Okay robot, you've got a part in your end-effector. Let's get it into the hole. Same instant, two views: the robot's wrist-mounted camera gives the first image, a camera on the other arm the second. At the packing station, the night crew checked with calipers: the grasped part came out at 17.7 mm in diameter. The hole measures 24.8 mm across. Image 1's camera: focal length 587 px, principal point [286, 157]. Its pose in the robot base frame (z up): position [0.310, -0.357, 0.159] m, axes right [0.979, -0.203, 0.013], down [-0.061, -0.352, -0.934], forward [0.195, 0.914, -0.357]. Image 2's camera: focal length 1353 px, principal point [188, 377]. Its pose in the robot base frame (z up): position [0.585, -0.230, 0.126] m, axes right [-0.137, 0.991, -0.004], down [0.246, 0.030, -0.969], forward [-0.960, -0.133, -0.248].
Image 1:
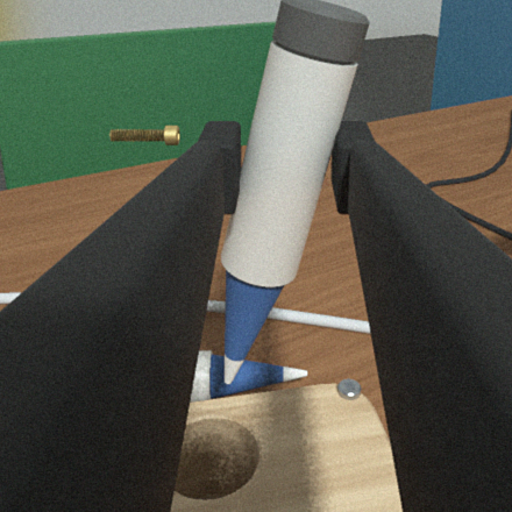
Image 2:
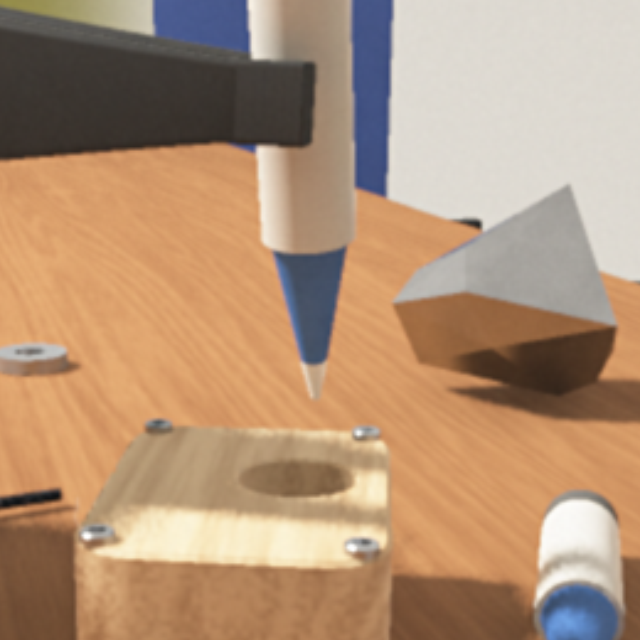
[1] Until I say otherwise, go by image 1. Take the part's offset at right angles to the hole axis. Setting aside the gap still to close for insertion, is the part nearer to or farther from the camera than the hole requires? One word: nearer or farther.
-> farther
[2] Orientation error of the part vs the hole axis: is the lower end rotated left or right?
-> left
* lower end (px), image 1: [228, 381]
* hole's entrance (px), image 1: [210, 454]
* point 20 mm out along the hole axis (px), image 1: [207, 391]
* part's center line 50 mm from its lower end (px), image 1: [274, 204]
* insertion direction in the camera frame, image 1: [-0.01, 0.93, 0.36]
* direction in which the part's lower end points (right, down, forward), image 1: [-0.24, 0.91, 0.35]
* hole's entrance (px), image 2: [296, 476]
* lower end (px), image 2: [315, 397]
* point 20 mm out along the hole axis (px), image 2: [298, 384]
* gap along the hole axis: 18.7 mm
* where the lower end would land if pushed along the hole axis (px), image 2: [314, 485]
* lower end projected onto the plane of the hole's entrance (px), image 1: [229, 438]
